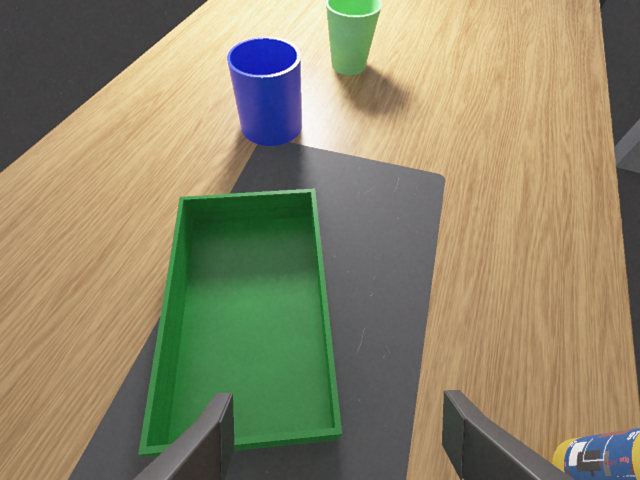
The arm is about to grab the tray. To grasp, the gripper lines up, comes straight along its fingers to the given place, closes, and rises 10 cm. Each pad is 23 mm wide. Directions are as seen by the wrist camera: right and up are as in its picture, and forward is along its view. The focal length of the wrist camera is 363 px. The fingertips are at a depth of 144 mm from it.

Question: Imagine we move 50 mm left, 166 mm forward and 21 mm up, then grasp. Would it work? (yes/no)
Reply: no
